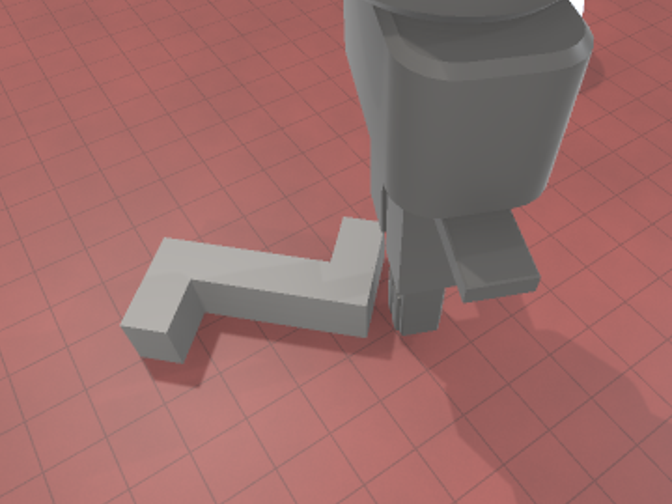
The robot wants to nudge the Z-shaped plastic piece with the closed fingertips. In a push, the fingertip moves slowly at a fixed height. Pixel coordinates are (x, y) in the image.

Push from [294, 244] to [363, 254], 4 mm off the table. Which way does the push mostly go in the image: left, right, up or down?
right

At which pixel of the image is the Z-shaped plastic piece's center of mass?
[265, 287]

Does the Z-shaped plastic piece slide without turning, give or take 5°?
No.
